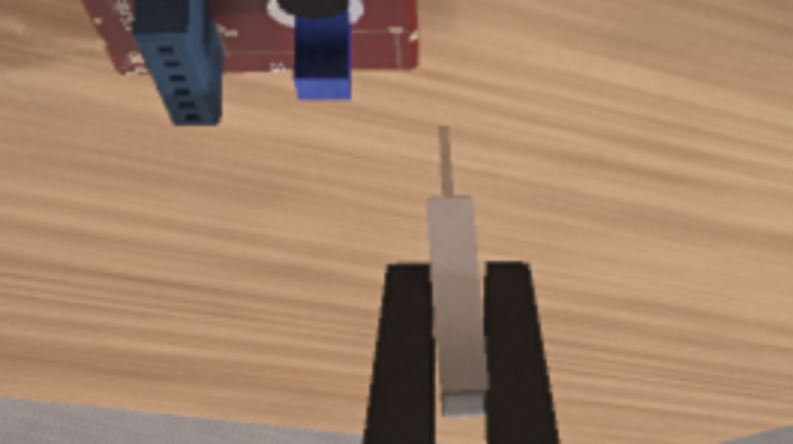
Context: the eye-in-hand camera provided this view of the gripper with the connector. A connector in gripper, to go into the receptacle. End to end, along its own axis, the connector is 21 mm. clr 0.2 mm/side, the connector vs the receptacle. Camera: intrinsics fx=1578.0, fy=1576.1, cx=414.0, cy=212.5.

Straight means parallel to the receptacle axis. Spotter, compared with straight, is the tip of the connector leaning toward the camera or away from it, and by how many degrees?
Toward the camera, 5°
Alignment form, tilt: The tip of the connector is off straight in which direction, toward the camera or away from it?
The tip is off straight by 5° toward the camera.
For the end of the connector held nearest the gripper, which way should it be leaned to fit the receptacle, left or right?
left
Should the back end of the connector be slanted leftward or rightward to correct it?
It should be slanted leftward.
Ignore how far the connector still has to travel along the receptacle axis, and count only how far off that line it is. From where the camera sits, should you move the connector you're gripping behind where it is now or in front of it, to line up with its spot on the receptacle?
In front
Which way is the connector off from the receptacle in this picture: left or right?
right
